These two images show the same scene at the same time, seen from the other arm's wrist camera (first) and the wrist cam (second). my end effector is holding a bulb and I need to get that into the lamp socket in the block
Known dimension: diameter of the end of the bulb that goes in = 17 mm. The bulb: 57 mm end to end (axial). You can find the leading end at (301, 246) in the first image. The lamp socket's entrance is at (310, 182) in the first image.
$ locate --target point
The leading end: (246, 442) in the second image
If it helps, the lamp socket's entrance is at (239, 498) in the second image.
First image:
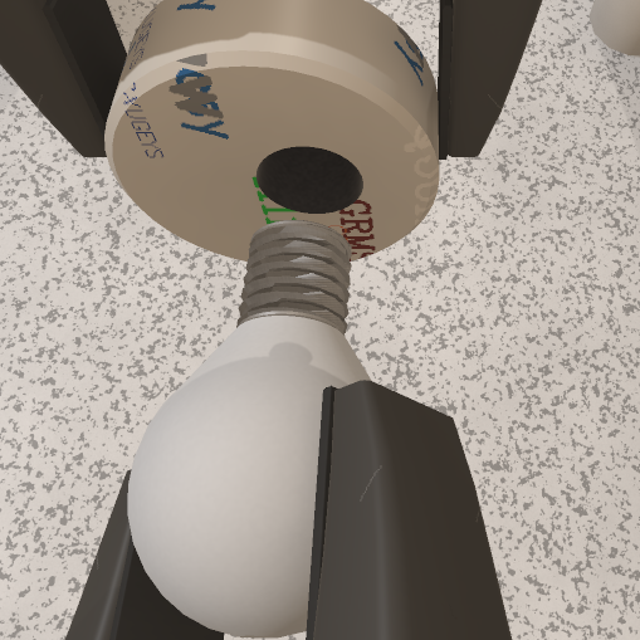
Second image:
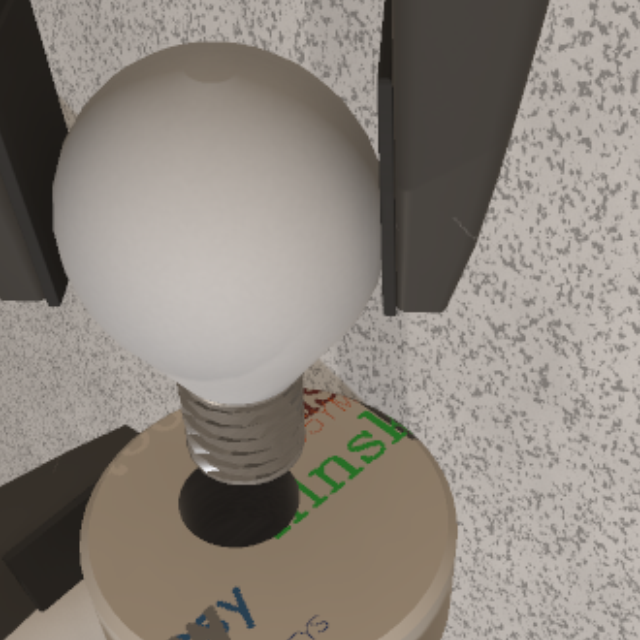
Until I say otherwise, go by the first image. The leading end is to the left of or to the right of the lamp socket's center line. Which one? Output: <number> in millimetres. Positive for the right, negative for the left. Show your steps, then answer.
Leading end at (301, 246), lamp socket at (310, 182)
Gap along the axis ≈ 11.6 mm
Pushed straight in, it lands at (307, 190)
Its miss has a component of 1.9 px to the left
Scale that way ≈ 5.91 px/mm
Offset = 1.9 / 5.91 = 0.3 mm
So: -0.3
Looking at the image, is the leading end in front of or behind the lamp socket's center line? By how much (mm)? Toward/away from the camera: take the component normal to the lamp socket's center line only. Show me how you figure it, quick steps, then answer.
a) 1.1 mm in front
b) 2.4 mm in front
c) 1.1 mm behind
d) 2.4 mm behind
The first image: leading end at (301, 246), lamp socket at (310, 182)
The second image: leading end at (246, 442), lamp socket at (239, 498)
Let g be the gap along the axis, d the offset away from the first image's camera, and s the offset to the right in the first image
s ≈ -0.3 mm
In the first image it looks 10.5 mm out along the axis: 0.78 g + 0.62 d = 10.5
In the second image it looks 2.3 mm across the axis (right is positive): 0.91 d - 0.41 s = 2.3
Solving: g = 11.6 mm, d = 2.4 mm
So: d
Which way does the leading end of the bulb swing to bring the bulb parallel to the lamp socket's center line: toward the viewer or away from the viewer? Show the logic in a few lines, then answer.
Leading end at (301, 246)
50 mm back along its center line: (265, 572)
If it were straight, that would be at (267, 570)
The difference has a component of 1.9 px away from the viewer
At about 1.23 px/mm, that's 1.9 / 1.23 = 1.5 mm
Its tail end leans asin(1.5 / 50) = 2° that way, so its leading end points toward the viewer
So: Away
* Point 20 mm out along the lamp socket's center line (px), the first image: (299, 283)
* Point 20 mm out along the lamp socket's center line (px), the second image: (225, 408)
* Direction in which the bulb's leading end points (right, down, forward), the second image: [-0.07, 0.62, 0.78]
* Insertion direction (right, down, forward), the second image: [-0.04, 0.61, 0.79]
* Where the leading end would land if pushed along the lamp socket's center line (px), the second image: (253, 492)
